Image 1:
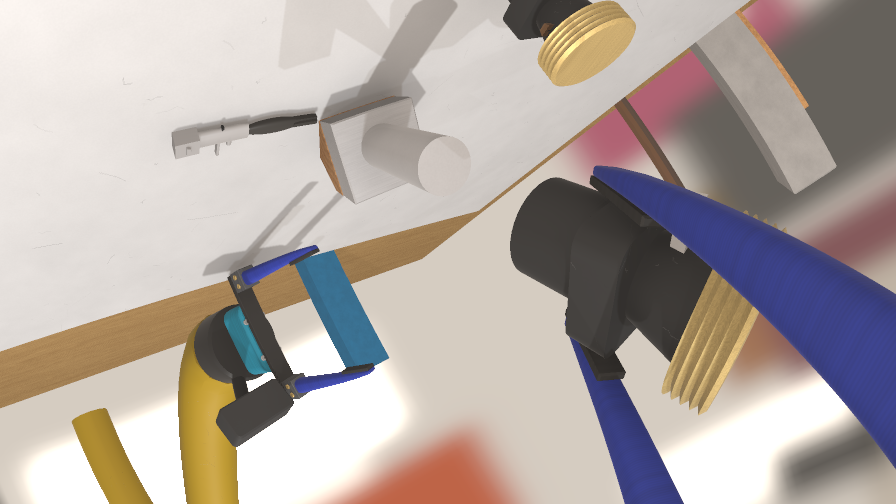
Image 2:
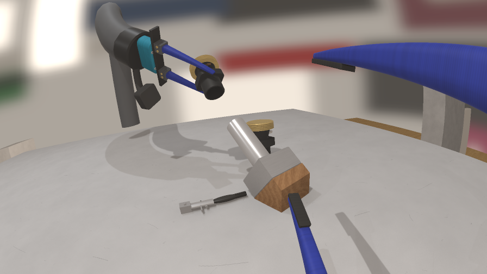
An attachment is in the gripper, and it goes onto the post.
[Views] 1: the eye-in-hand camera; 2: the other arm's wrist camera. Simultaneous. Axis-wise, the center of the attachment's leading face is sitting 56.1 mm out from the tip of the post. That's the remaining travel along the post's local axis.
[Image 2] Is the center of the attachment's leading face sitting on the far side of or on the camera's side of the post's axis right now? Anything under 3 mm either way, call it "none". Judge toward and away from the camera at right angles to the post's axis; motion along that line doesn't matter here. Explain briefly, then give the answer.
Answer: Image 2: leading end at (214, 93), post at (235, 124)
Image 1: leading end at (544, 226), post at (445, 166)
Let g be the gap along the axis, d the offset away from image 2's camera, and s the offset to the right in image 2
s ≈ 3.1 mm
In image 2 it looks 51.8 mm out along the axis: 0.87 g - 0.5 d = 51.8
In image 1 it looks 6.4 mm across the axis (down is positive): -1.0 d + 0.09 s = 6.4
Solving: g = 56.0 mm, d = -6.1 mm
So: camera's side

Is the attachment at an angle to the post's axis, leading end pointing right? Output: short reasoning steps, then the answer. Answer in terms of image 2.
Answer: Leading end at (214, 93)
30 mm back along its center line: (208, 79)
If it were straight, that would be at (205, 80)
The difference has a component of 3.5 px right
At about 0.68 px/mm, that's 3.5 / 0.68 = 5.1 mm
Its rear end leans asin(5.1 / 30) = 10° that way, so its leading end points left
So: no

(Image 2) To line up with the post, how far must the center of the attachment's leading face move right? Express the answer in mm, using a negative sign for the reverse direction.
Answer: -3.1
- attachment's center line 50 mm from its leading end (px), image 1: (706, 303)
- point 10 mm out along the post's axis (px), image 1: (459, 171)
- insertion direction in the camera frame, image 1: [-0.50, -0.34, 0.80]
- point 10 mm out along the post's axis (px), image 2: (231, 118)
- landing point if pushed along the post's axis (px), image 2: (235, 120)
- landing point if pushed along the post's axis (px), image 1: (445, 183)
